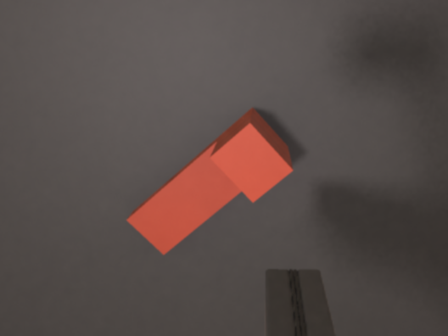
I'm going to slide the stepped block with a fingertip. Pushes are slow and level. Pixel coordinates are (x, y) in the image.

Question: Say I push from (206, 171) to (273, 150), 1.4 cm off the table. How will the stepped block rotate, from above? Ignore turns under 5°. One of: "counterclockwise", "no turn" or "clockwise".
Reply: clockwise
